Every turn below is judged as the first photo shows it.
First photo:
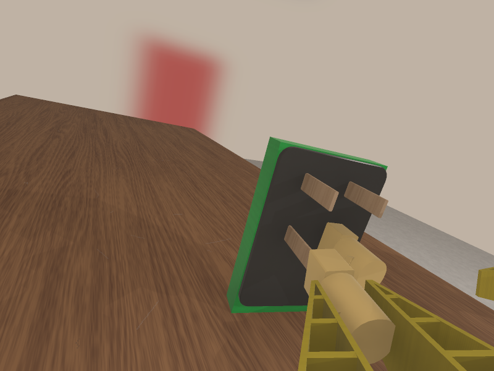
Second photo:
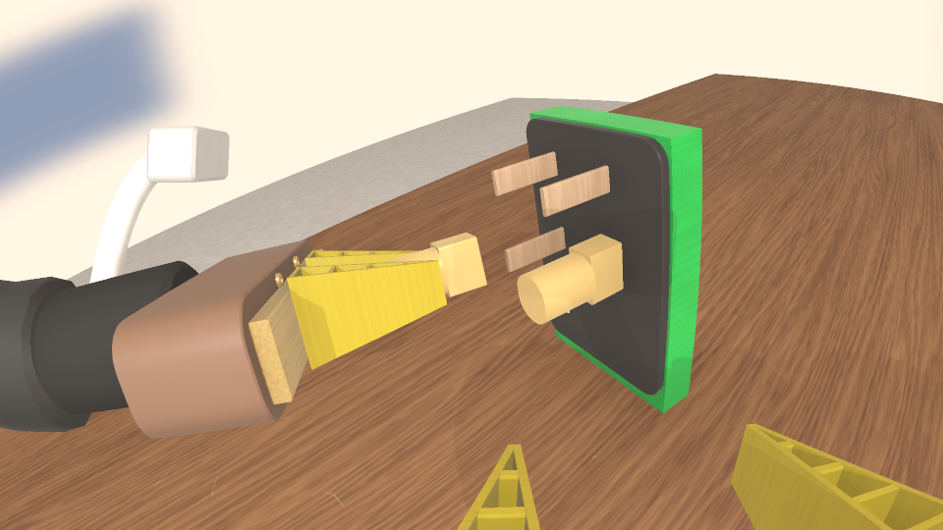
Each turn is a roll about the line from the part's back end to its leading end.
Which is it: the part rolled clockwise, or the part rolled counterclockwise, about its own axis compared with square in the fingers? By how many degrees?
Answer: 4° clockwise
